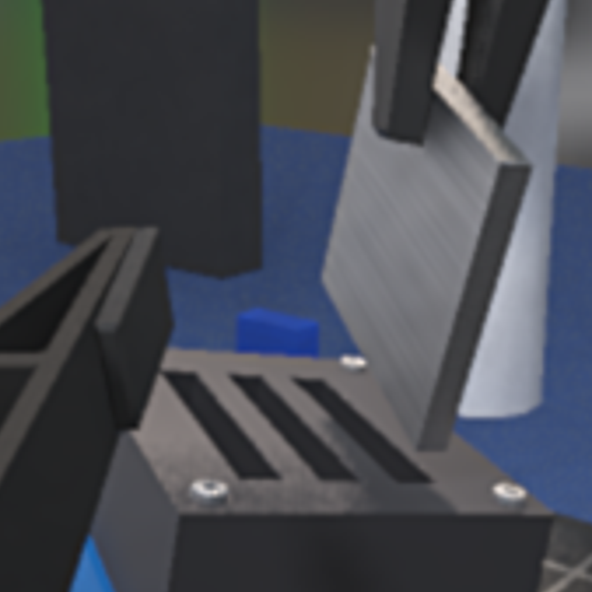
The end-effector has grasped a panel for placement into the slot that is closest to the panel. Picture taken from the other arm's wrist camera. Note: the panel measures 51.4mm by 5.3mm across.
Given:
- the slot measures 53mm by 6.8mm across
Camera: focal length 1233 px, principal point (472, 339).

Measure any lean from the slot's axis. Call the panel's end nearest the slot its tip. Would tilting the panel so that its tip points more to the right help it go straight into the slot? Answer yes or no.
yes

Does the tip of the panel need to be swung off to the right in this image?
Yes.

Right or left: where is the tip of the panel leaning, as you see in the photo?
left

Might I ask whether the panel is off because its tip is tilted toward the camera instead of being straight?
No

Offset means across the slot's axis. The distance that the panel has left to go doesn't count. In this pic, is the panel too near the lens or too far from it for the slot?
Too near

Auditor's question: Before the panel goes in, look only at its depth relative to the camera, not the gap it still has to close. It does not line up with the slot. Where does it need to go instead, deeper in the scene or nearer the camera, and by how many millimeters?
Deeper in the scene, 3.8 mm

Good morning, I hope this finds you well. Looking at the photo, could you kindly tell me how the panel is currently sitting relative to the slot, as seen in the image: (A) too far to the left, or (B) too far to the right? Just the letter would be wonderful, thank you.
B
